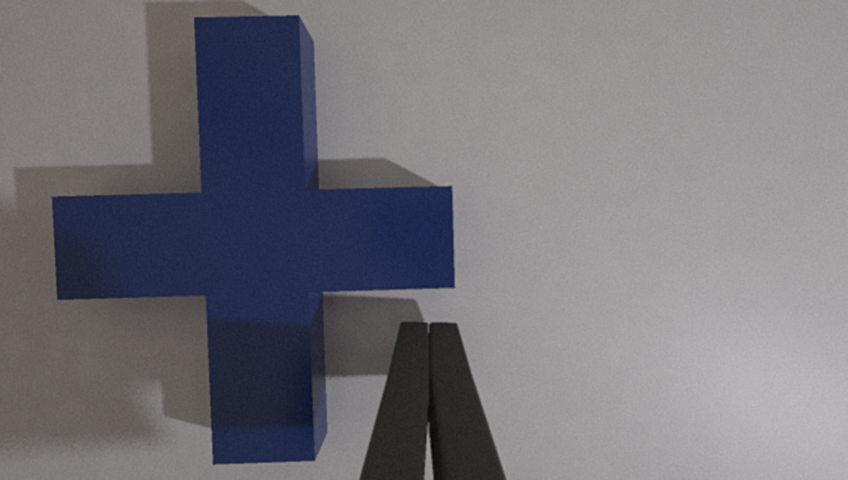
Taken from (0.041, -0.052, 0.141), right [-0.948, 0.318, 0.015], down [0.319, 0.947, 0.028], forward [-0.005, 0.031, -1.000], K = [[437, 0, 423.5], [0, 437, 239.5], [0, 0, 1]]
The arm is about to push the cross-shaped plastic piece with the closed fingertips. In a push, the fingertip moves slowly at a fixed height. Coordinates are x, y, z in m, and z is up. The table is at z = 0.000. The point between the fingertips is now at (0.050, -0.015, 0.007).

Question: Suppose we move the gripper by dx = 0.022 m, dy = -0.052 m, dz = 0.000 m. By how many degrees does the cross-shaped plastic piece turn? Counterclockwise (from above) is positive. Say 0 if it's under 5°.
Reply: 19

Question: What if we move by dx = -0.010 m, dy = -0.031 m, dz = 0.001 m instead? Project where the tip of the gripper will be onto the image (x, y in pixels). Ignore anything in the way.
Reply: (427, 246)
